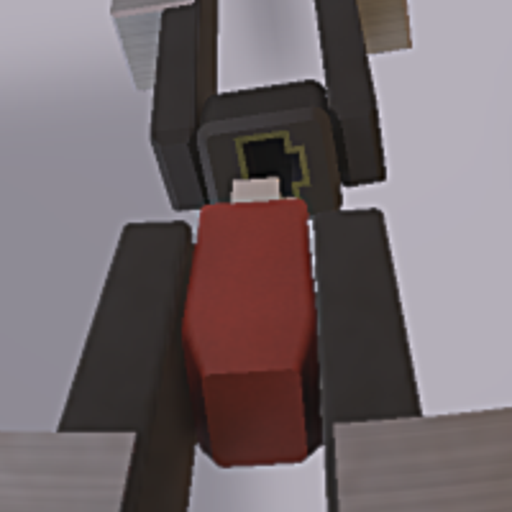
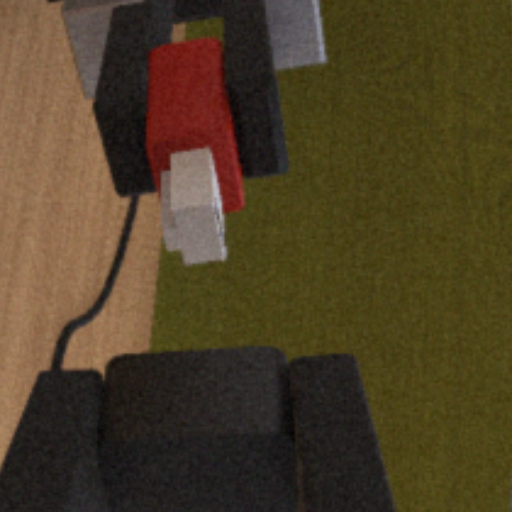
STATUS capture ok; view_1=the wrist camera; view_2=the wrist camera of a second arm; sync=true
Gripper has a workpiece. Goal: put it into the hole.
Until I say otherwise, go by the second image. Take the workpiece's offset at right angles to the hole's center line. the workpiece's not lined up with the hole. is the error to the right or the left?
to the left

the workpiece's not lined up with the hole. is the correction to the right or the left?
to the right

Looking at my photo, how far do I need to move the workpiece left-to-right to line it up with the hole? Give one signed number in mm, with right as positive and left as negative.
+1 mm

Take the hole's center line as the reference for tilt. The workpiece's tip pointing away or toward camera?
away

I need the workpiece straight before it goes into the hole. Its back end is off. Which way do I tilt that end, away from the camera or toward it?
Away from the camera.

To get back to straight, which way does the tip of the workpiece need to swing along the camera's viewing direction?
Toward the camera

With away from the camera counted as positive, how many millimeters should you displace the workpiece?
6 mm

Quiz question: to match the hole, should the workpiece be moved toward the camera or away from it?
Away from it

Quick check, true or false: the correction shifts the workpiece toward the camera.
False

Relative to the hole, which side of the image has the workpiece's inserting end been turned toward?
Right
